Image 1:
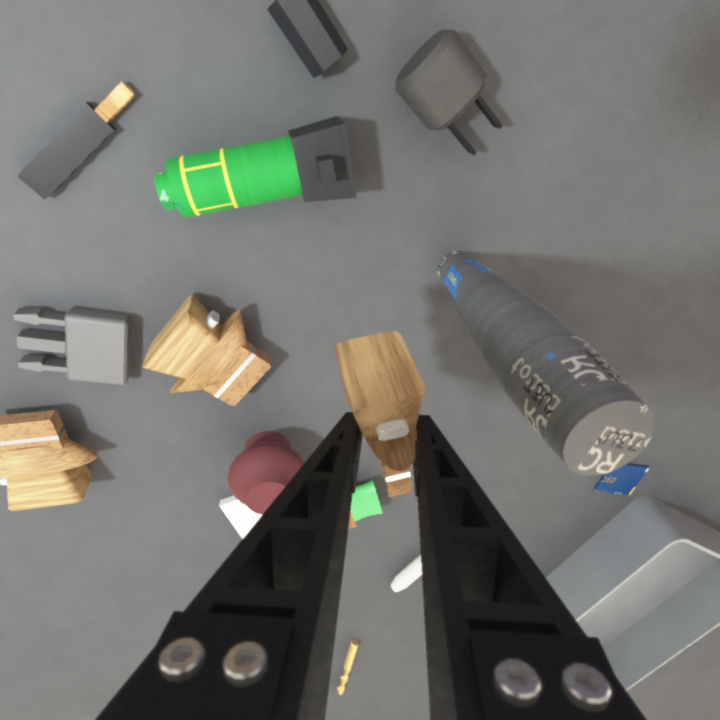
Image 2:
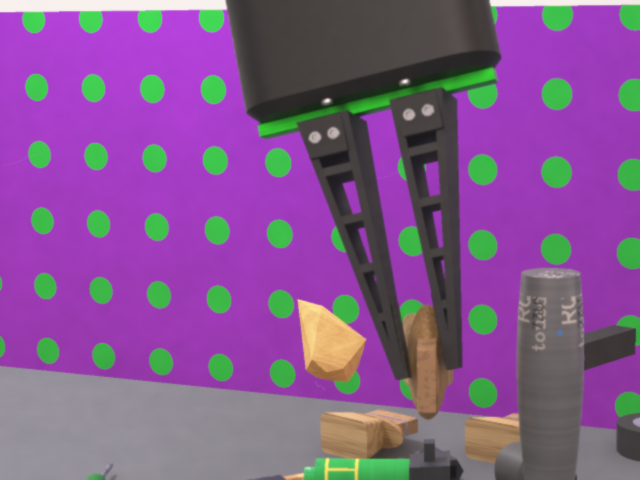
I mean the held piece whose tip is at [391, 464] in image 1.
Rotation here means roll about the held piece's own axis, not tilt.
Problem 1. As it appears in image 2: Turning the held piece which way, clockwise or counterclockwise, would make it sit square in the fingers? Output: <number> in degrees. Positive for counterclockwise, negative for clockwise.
14.2
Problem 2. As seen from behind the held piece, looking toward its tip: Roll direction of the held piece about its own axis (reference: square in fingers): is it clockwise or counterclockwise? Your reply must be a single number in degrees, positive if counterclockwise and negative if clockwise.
14.2
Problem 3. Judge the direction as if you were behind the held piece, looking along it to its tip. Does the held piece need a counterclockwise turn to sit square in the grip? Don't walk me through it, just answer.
no
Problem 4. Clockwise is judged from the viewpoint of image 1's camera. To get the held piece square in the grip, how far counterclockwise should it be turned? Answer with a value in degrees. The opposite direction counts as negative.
-14.2
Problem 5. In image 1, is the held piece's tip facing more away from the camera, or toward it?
away
